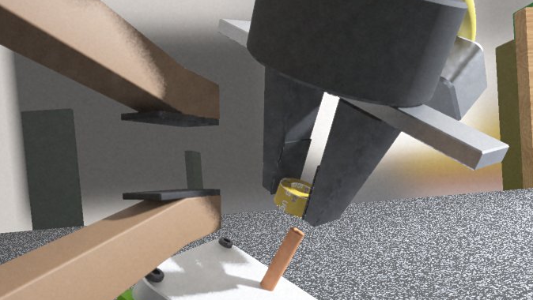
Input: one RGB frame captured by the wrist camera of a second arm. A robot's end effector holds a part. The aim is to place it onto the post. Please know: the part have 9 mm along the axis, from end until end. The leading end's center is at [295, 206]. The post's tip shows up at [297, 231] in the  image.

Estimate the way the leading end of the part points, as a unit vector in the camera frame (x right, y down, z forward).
[-0.32, 0.88, 0.34]
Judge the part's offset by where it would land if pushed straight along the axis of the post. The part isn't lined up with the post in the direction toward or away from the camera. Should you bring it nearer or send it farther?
Nearer
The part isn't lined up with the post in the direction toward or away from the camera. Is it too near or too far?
Too far
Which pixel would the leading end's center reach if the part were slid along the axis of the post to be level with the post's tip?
[286, 222]
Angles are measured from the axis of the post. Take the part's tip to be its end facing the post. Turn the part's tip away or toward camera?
toward
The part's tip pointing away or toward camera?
away
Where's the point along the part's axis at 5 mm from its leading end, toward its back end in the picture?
[299, 196]
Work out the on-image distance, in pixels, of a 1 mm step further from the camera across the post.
0.7
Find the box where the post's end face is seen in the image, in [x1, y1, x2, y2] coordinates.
[290, 227, 304, 235]
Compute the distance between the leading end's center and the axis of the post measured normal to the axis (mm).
7
